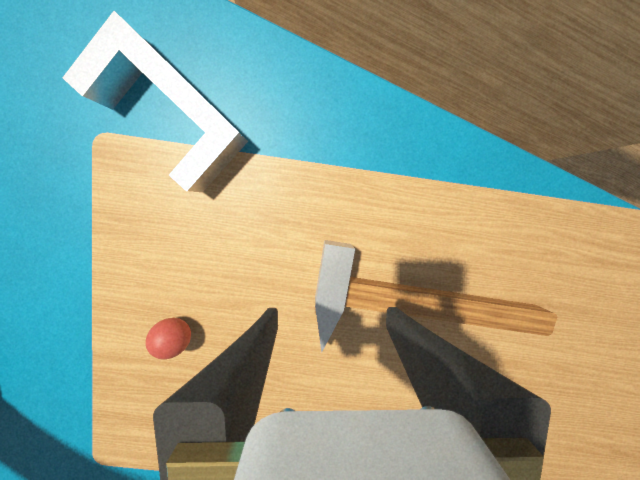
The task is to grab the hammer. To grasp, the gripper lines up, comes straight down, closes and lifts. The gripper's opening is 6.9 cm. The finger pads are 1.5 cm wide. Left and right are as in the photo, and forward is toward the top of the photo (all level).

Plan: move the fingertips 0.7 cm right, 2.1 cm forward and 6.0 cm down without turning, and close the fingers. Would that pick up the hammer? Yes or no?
Yes

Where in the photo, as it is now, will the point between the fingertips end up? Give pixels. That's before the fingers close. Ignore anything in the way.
(335, 262)

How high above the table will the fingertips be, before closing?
1.1 cm

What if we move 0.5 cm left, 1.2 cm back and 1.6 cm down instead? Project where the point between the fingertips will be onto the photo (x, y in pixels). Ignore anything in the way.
(324, 324)

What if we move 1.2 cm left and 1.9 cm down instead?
(314, 305)
